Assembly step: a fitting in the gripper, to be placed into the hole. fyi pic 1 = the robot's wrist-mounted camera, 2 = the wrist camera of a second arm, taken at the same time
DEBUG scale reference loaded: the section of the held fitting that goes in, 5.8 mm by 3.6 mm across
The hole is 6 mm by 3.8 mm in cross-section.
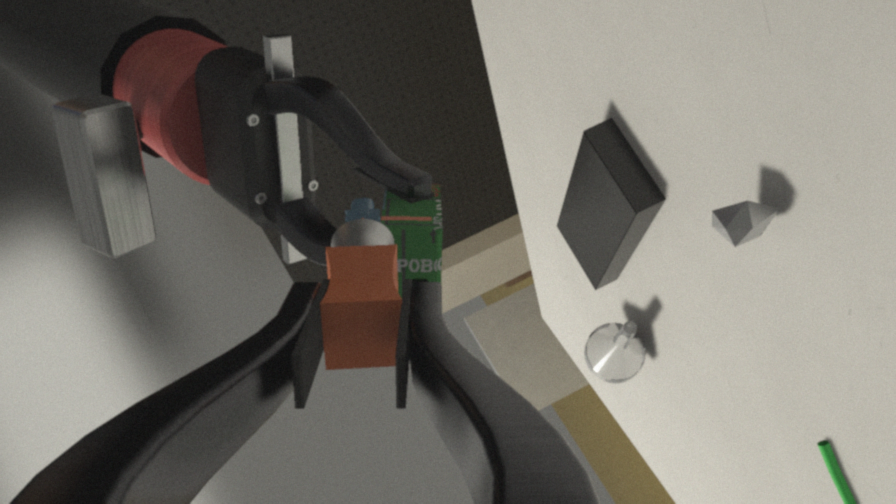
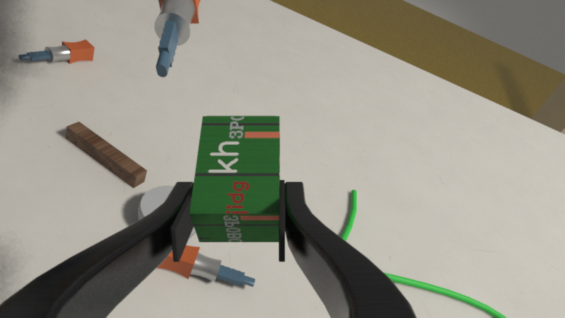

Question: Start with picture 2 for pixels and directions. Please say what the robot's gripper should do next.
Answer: Tilt the fitting's tail end 4° towards the camera, pivoting on its tip. Shift the fitting 35.4 mm right and 7.8 mm away from the camera. Then push it straight in.
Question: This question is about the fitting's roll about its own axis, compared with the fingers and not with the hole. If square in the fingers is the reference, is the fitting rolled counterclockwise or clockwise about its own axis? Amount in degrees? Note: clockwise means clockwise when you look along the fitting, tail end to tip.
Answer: 0°
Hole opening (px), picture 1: [419, 283]
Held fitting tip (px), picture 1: [362, 204]
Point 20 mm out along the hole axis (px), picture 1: [419, 318]
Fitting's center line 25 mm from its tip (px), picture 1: [362, 246]
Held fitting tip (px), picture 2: [161, 71]
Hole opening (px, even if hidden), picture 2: [258, 135]
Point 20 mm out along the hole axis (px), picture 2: [259, 93]
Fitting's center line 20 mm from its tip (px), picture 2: [170, 36]
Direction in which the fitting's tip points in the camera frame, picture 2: [0.00, 0.76, -0.64]
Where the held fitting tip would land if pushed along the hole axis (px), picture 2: [153, 106]
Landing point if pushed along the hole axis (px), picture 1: [366, 181]
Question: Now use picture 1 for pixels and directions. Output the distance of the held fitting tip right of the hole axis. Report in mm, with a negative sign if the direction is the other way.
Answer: -17.7
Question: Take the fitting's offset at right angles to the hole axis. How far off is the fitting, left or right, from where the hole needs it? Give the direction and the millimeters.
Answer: 17.7 mm left
